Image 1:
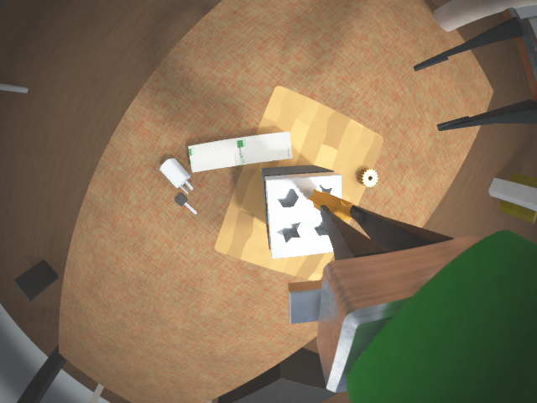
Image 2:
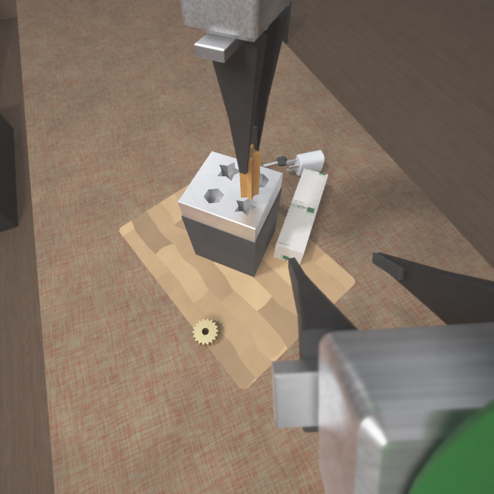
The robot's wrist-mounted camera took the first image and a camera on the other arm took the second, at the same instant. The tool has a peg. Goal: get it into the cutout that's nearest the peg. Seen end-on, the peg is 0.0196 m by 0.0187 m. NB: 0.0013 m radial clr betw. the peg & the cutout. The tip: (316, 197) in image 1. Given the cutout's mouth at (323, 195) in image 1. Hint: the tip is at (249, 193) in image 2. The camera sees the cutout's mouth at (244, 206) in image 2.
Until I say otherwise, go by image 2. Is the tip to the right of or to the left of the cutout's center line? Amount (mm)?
4.8 mm right
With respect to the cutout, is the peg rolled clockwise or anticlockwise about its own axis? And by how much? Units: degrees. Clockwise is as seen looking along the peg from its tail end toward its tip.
0 degrees
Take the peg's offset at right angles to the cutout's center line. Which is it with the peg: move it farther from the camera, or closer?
Move it closer to the camera, 9.9 mm.
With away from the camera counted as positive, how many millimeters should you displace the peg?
-9.9 mm
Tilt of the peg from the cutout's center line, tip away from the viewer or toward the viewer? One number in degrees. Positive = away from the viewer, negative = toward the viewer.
5
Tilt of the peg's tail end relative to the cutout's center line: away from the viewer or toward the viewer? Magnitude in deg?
5 degrees toward
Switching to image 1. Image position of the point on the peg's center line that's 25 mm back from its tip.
(325, 202)
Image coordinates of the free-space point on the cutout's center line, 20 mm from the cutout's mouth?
(329, 199)
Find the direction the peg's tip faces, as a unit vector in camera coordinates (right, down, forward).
[-0.14, -0.20, 0.97]
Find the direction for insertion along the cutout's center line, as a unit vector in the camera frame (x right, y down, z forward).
[-0.06, -0.24, 0.97]
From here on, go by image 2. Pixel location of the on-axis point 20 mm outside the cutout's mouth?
(244, 194)
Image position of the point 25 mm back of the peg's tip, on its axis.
(249, 179)
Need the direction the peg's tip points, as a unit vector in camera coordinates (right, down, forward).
[0.02, 0.38, 0.92]
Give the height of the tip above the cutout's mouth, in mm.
8.9
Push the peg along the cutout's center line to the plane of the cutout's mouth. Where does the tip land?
(249, 199)
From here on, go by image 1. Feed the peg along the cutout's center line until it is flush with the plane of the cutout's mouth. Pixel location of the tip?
(314, 195)
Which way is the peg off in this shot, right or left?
It's off to the left.
